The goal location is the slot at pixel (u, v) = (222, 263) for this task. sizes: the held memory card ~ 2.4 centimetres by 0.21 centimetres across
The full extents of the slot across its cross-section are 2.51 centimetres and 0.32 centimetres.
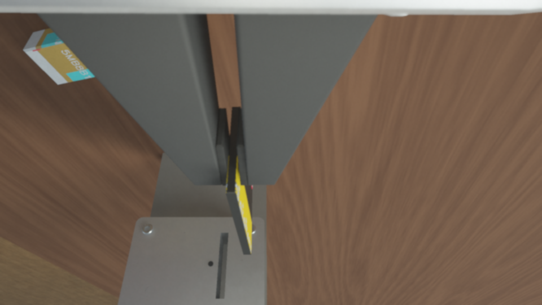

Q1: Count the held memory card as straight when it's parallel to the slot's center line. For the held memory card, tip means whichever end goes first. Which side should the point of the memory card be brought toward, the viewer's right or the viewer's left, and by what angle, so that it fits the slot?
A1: The viewer's left, 3°

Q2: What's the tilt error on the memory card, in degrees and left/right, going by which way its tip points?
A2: 3° right

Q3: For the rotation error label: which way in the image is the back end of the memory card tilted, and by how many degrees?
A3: Left, 3°

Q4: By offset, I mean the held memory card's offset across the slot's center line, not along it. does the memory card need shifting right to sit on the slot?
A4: no

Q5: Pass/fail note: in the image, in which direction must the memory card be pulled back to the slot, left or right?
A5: Left

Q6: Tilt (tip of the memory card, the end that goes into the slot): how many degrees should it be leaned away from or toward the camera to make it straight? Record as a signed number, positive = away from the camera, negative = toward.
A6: 3°

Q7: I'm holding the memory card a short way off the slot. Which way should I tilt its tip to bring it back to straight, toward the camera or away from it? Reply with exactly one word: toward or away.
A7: away

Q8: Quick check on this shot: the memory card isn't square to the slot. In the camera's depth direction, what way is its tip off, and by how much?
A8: Toward the camera, 3°
